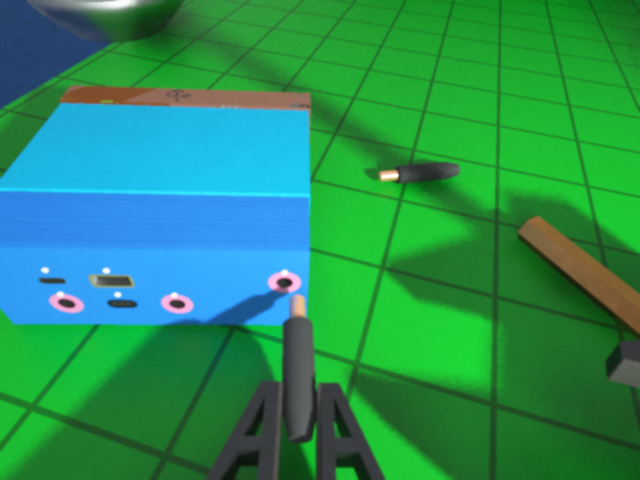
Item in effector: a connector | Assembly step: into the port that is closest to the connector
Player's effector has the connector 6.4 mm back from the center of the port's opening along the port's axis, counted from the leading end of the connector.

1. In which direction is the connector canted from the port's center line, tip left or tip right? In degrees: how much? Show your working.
Tip at (296, 297)
30 mm back along its center line: (299, 380)
If it were straight, that would be at (295, 380)
The difference has a component of 3.2 px right
At about 3.39 px/mm, that's 3.2 / 3.39 = 0.9 mm
Its rear end leans asin(0.9 / 30) = 2° that way, so its tip points left
=> 2° left
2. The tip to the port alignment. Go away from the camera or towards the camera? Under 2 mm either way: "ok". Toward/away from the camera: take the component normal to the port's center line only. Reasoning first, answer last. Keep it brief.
Tip at (296, 297), port at (284, 282)
Gap along the axis ≈ 6.4 mm
Pushed straight in, it lands at (297, 283)
Its miss has a component of 0.2 px away from the camera
Scale that way ≈ 1.76 px/mm
Offset = 0.2 / 1.76 = 0.1 mm
=> ok
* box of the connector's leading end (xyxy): [291, 294, 302, 301]
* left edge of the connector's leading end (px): (291, 297)
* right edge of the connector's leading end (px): (302, 297)
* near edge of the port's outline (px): (284, 277)
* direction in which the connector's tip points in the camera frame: [-0.06, -0.72, 0.70]
